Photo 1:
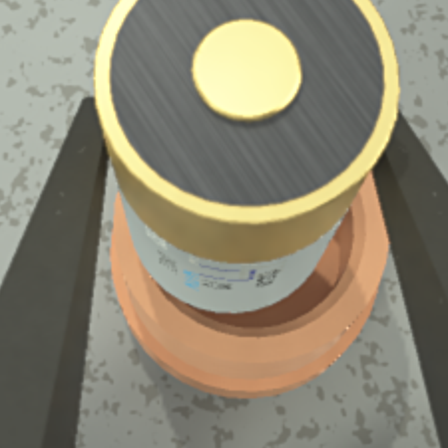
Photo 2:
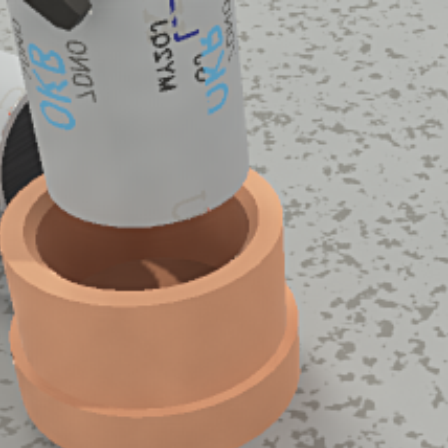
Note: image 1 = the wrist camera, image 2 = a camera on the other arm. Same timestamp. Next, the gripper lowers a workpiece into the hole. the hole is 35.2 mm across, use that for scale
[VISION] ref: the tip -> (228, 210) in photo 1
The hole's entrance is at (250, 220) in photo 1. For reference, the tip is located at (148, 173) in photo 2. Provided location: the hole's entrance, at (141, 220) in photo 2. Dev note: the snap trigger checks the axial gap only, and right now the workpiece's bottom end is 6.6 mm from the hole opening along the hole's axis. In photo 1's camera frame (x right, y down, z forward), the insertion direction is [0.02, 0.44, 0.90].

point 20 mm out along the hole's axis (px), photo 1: (257, 184)
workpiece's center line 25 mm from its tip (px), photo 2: (125, 24)
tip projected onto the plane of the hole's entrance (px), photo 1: (227, 220)

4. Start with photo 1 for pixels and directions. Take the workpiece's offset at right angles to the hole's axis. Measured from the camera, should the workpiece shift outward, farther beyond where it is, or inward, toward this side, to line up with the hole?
Outward

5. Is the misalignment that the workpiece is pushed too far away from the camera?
No
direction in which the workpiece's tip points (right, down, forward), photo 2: [0.04, 0.71, 0.70]

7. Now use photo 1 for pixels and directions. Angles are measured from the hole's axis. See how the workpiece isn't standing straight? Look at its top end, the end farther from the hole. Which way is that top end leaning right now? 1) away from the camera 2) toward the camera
2

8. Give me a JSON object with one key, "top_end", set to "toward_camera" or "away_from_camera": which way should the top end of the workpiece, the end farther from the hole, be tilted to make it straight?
{"top_end": "away_from_camera"}
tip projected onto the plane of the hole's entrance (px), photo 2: (153, 207)
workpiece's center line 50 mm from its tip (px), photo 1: (241, 106)
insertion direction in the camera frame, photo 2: [0.00, 0.70, 0.72]
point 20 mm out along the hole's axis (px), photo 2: (127, 109)
